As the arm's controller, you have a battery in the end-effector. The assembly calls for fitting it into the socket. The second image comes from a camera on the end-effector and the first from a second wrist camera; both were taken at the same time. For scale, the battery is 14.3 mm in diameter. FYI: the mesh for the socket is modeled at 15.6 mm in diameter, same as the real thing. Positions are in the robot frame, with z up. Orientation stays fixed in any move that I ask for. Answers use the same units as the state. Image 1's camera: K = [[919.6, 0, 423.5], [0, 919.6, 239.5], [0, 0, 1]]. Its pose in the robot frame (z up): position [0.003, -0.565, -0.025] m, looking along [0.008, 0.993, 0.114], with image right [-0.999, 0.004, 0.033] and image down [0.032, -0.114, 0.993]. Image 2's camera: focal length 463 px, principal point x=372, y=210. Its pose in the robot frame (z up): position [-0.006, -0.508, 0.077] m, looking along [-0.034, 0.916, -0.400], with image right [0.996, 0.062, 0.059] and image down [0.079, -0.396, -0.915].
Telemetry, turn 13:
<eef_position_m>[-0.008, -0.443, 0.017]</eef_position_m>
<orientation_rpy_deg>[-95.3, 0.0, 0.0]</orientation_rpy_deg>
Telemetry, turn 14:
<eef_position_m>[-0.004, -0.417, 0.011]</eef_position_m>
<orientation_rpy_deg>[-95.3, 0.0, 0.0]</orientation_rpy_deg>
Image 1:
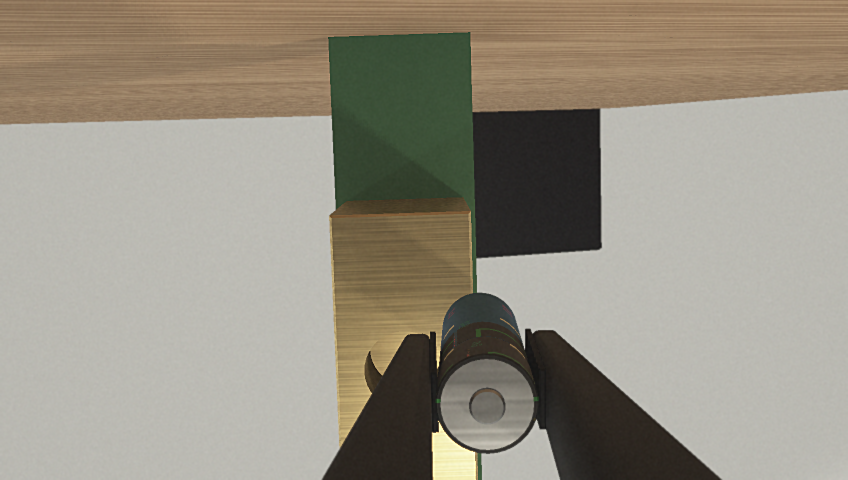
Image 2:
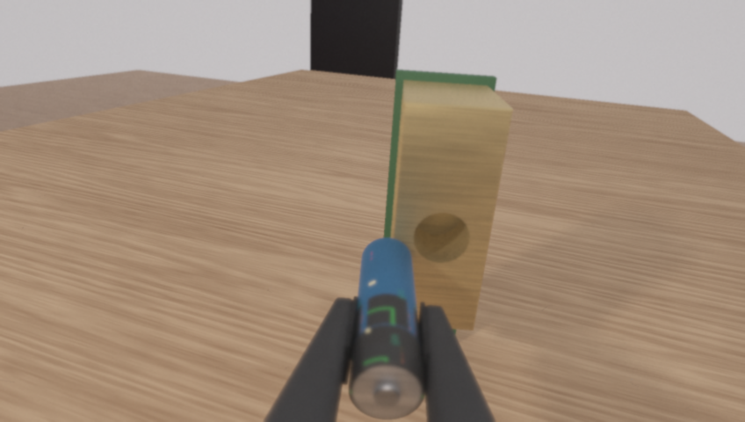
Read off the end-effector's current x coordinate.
-0.004

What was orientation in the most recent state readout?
[-95.3, 0.0, 0.0]

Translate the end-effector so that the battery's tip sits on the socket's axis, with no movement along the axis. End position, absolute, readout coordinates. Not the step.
[0.011, -0.417, 0.019]
